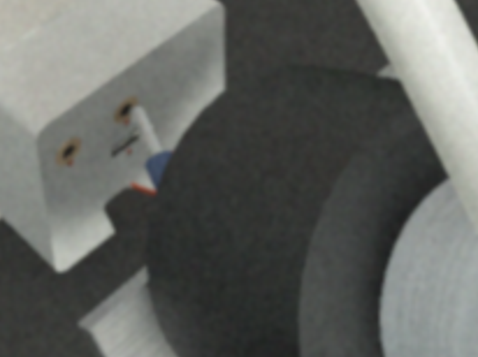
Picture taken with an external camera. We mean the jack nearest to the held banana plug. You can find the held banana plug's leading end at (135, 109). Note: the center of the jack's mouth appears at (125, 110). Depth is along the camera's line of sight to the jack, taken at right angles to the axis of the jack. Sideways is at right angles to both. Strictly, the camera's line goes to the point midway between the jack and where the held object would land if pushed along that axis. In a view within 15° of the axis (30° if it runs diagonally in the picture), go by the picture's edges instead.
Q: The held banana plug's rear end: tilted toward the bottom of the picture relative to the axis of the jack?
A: Yes
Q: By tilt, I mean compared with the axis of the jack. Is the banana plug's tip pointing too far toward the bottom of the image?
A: No
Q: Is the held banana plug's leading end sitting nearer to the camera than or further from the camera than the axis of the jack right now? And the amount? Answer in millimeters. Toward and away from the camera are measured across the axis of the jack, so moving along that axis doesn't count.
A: Nearer, 3.5 mm
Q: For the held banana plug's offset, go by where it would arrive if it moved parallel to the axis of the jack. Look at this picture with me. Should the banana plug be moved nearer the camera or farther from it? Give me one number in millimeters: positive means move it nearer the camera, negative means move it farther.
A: -3.5 mm
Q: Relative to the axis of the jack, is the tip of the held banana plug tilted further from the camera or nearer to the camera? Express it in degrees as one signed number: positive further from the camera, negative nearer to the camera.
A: 4.6
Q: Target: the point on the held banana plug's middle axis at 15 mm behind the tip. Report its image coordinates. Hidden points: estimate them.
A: (155, 151)
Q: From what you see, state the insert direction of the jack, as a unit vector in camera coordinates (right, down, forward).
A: [-0.67, -0.50, 0.56]
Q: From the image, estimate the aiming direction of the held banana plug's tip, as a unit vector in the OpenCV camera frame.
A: [-0.36, -0.71, 0.61]
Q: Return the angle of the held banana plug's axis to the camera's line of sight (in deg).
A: 58.3°
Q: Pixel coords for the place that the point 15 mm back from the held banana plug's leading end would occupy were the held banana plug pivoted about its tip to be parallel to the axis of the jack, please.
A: (172, 139)
